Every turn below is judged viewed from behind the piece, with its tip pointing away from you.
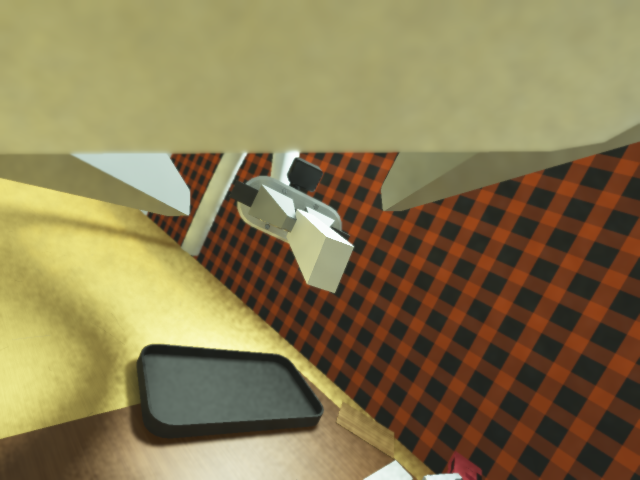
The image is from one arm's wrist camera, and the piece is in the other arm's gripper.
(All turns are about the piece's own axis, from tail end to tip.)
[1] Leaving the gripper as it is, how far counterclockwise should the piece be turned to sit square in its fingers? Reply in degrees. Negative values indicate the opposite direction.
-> 5.2
